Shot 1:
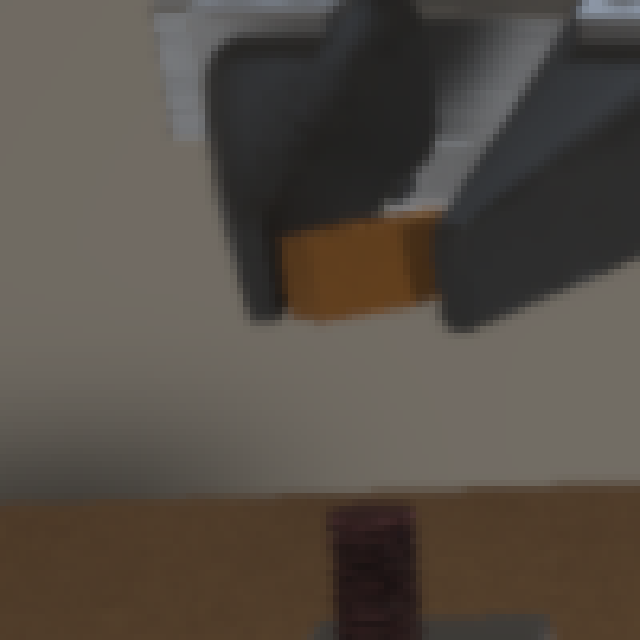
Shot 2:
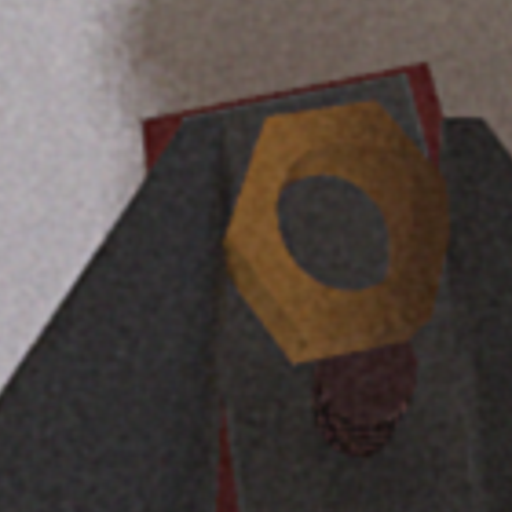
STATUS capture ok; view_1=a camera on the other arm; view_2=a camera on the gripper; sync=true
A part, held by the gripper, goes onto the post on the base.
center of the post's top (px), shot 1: [371, 511]
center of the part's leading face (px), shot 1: [379, 305]
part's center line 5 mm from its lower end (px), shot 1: [370, 257]
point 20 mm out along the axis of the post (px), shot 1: [359, 325]
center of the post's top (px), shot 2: [366, 363]
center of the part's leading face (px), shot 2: [326, 242]
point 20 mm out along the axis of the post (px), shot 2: [378, 318]
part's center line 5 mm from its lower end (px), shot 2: [337, 225]
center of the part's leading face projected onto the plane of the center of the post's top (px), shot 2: [321, 303]
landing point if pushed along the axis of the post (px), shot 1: [392, 522]
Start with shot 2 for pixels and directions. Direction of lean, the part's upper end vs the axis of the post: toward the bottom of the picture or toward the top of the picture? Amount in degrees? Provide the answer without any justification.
0 degrees
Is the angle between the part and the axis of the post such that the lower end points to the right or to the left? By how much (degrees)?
8 degrees left
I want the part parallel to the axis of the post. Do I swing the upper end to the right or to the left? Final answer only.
left
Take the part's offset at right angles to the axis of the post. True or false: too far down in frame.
False
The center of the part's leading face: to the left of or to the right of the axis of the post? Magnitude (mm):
4 mm left
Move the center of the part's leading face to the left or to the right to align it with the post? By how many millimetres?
4 mm right
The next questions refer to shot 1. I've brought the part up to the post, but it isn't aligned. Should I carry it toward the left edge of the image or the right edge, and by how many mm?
The left edge, 2 mm
